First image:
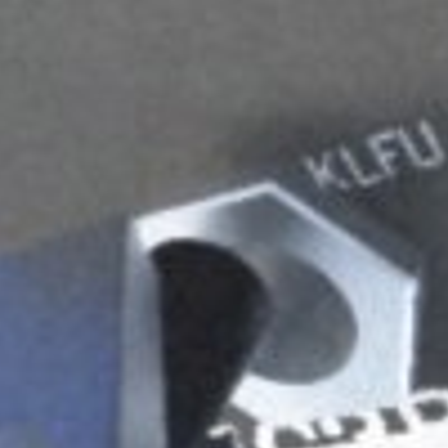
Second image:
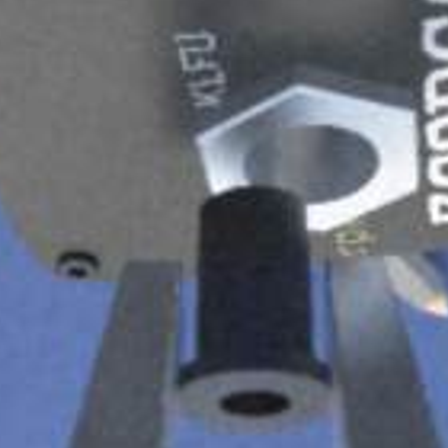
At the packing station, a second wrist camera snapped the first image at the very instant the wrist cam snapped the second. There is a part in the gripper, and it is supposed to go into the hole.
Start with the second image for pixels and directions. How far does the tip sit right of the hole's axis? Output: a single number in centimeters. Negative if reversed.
-0.6
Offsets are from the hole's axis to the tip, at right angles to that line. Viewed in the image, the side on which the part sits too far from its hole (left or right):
Left
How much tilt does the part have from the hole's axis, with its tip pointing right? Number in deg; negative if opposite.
1
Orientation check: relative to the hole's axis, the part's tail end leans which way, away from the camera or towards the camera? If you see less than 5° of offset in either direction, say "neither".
neither
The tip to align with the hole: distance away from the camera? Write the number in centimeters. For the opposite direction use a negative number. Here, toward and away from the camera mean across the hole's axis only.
-0.1
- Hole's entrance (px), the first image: (270, 317)
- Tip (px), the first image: (205, 298)
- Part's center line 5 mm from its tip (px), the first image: (174, 343)
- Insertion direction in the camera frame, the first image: [0.43, -0.40, 0.81]
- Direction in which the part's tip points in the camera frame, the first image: [0.45, -0.39, 0.80]
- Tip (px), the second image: (253, 215)
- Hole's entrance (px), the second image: (311, 167)
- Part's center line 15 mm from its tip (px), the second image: (254, 356)
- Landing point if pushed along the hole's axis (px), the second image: (252, 173)
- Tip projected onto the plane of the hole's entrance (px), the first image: (231, 255)
